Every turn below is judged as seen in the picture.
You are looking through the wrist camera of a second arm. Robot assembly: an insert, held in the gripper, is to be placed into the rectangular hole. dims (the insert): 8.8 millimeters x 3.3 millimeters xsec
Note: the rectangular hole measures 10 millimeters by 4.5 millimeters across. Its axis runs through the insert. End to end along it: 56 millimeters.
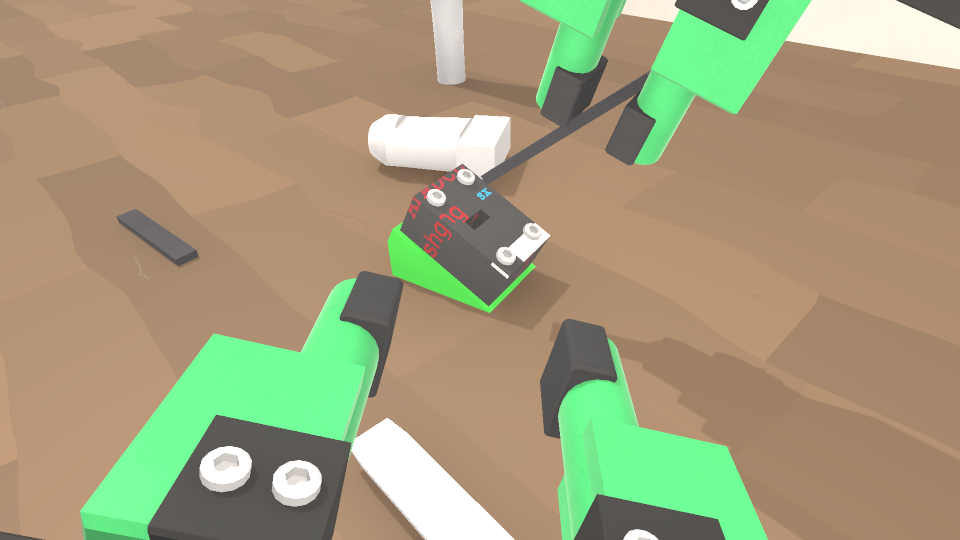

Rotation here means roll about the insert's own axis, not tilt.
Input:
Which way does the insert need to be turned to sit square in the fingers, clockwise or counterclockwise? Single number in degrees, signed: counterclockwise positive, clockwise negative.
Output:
-7.1
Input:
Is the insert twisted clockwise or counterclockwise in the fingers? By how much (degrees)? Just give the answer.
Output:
counterclockwise, 7.1 degrees
